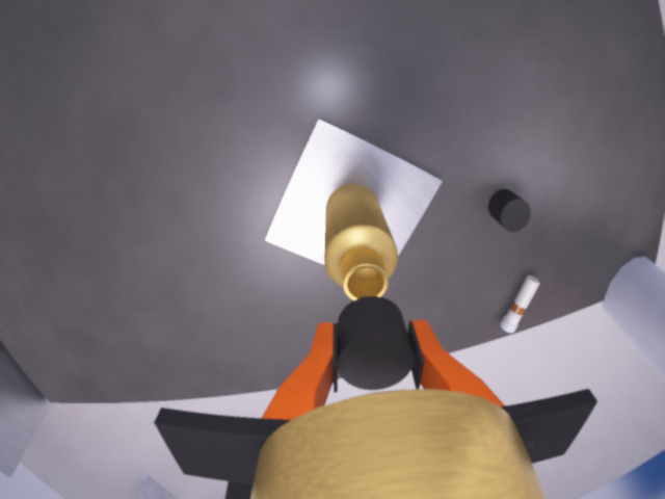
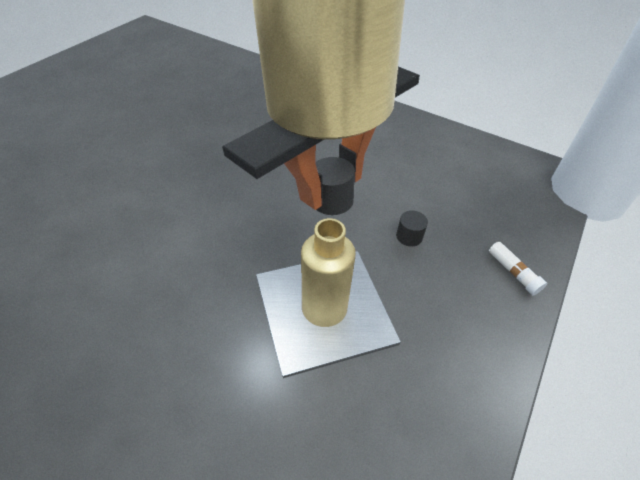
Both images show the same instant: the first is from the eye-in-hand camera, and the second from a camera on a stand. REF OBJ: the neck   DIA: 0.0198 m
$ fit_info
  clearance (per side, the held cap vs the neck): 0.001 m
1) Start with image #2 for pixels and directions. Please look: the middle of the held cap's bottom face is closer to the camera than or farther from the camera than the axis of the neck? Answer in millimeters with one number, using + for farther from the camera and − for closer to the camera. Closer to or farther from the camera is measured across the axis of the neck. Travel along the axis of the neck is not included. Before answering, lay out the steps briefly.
Image #2: leading end at (332, 200), neck at (330, 229)
Image #1: leading end at (370, 323), neck at (365, 284)
Let g be the gap along the axis, d the offset away from image #2's camera, and s the offset to the right in image #2
s ≈ 0.2 mm
In image #2 it looks 16.8 mm out along the axis: 0.67 g + 0.74 d = 16.8
In image #1 it looks 14.8 mm out along the axis: 0.55 g - 0.45 d + 0.71 s = 14.8
Solving: g = 26.0 mm, d = -0.8 mm
So: -0.8

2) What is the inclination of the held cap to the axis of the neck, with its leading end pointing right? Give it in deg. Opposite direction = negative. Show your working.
Leading end at (332, 200)
20 mm back along its center line: (332, 174)
If it were straight, that would be at (334, 174)
The difference has a component of 2.3 px left
At about 1.82 px/mm, that's 2.3 / 1.82 = 1.3 mm
Its tail end leans asin(1.3 / 20) = 4° that way, so its leading end points right
So: 4
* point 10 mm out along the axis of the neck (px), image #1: (367, 297)
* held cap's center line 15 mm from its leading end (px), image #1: (373, 349)
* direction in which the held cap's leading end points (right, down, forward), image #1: [0.01, -0.39, 0.92]
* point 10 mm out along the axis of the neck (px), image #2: (330, 218)
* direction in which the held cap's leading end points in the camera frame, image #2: [0.04, 0.68, 0.73]
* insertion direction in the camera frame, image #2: [-0.03, 0.66, 0.75]
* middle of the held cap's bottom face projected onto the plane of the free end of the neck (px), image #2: (330, 230)
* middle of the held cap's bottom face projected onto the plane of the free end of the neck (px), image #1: (364, 285)

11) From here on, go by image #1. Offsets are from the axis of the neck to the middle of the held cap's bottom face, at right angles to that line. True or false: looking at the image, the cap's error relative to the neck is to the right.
False
